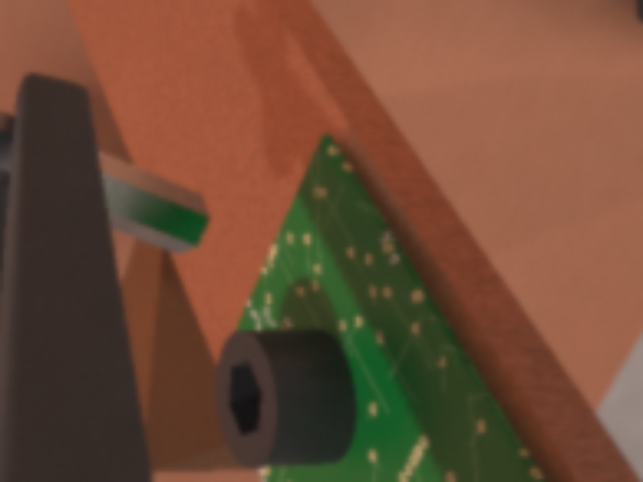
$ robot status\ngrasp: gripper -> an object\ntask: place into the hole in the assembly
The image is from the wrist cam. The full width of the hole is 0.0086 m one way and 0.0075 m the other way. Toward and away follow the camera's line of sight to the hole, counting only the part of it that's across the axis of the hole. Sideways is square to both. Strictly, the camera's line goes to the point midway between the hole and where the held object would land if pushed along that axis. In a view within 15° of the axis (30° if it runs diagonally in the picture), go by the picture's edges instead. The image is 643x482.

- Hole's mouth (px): (244, 397)
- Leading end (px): (192, 225)
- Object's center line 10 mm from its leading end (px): (130, 200)
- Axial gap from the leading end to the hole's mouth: 2.2 mm
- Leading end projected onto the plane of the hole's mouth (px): (208, 225)
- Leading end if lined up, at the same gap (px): (227, 398)

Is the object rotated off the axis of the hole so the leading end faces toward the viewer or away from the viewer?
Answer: Away

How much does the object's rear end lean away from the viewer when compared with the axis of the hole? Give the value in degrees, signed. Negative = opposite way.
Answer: -13

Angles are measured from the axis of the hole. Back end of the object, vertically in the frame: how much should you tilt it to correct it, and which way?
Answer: 16°, down

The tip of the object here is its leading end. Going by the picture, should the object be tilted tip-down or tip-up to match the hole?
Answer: tip-up

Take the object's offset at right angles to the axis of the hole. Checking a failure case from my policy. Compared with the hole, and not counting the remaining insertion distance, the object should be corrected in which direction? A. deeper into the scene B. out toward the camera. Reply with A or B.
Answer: B

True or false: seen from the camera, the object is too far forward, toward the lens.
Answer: False
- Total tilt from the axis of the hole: 20°
